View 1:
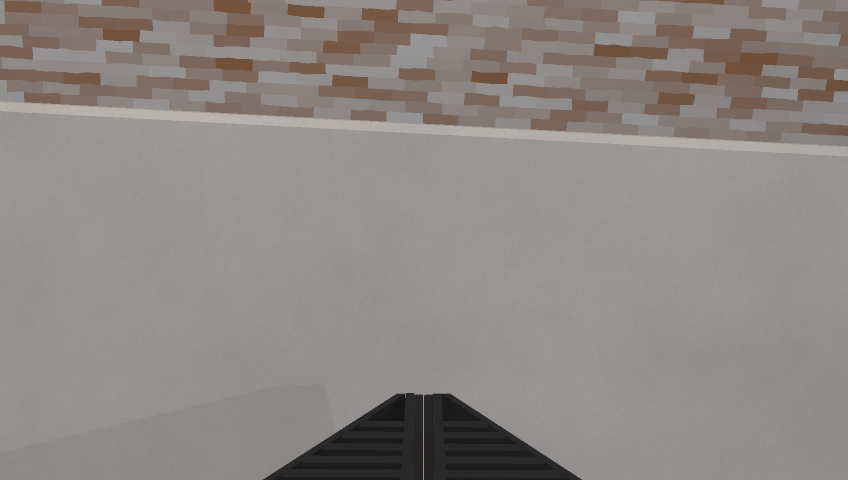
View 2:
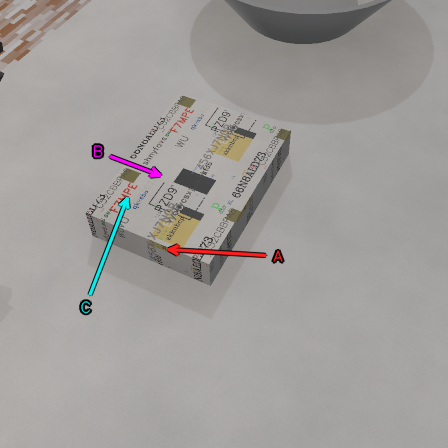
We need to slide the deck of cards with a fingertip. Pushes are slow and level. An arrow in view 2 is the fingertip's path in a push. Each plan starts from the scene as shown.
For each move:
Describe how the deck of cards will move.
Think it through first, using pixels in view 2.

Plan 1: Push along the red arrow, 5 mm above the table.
Center of mass: [194, 181]
Path: [265, 255] to [169, 249]
Looking along the push, its line passes 40 mm left of the center of mass.
Pushing on the left turns it clockwise.
Answer: It slides, and turns clockwise by about 30° (seen from above).

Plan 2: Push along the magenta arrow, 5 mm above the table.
Center of mass: [194, 181]
Path: [110, 156] to [159, 175]
Looking along the push, its line passes 1 mm right of the center of mass.
That leaves almost no lever to turn it.
Answer: It slides along with almost no turn.
